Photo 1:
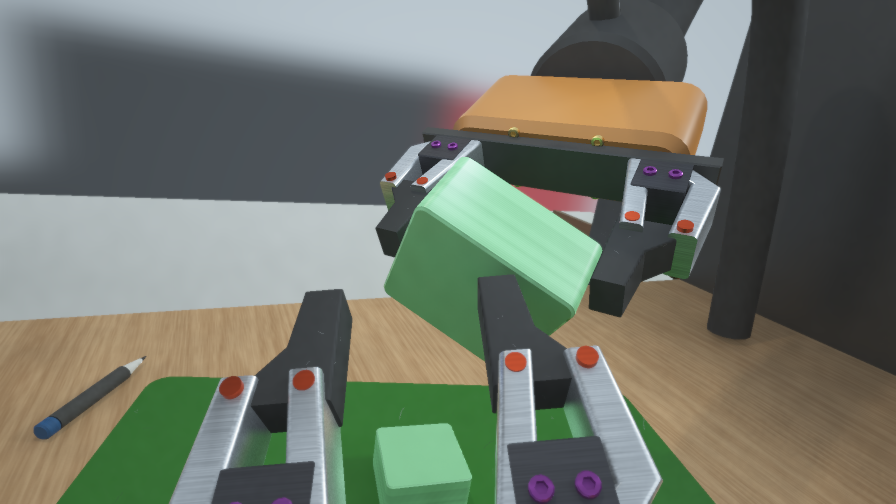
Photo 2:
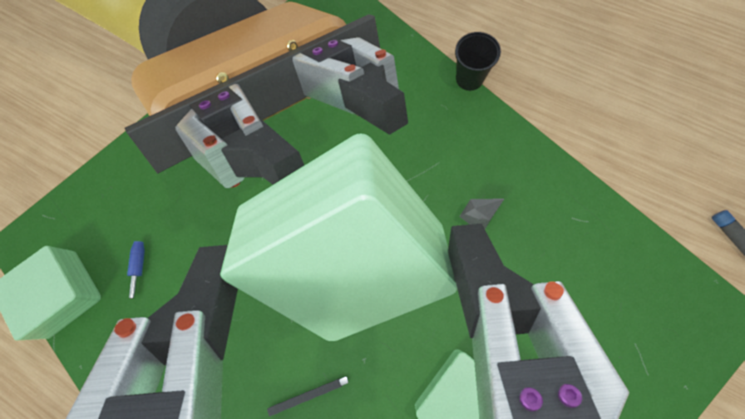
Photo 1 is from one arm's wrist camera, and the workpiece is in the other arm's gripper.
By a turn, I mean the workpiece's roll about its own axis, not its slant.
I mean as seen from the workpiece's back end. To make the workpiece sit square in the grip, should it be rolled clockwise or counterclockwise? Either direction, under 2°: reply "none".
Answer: Clockwise
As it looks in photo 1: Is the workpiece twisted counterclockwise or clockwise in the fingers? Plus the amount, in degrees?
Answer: Clockwise, 31°
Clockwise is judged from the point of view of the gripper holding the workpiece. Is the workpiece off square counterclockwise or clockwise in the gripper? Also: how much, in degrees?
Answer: Counterclockwise, 31°
